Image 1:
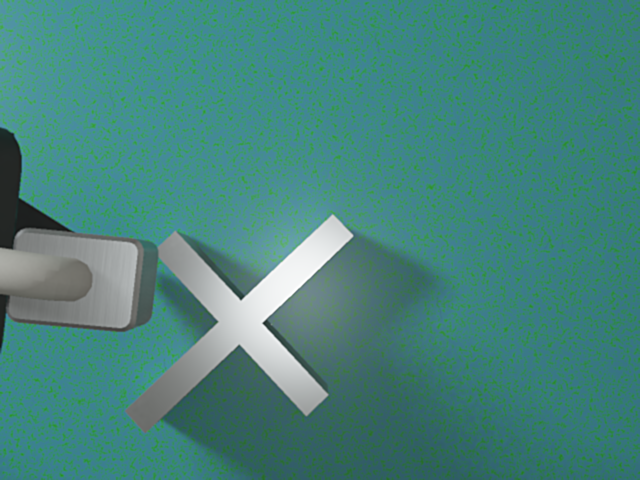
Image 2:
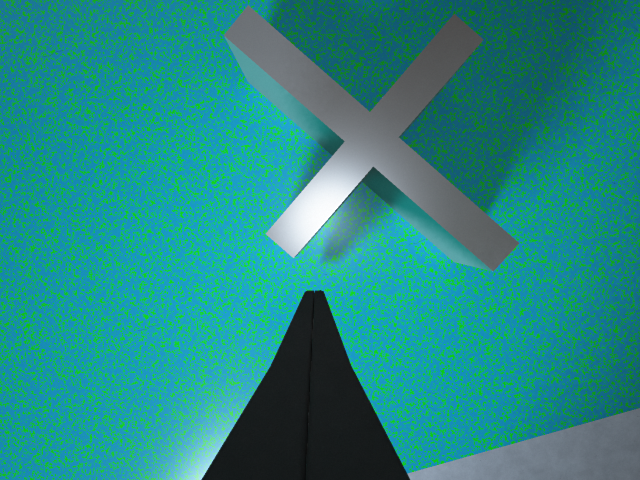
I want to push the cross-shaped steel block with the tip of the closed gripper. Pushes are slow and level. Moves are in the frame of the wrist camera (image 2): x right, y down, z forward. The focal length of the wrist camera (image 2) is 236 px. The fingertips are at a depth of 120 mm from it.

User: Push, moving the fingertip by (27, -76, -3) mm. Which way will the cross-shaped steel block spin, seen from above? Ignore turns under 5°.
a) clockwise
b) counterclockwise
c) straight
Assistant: c

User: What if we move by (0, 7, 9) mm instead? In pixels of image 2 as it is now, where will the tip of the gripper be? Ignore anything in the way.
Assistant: (314, 302)

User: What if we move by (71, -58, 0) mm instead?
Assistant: (453, 180)

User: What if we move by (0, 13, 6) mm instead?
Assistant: (314, 315)
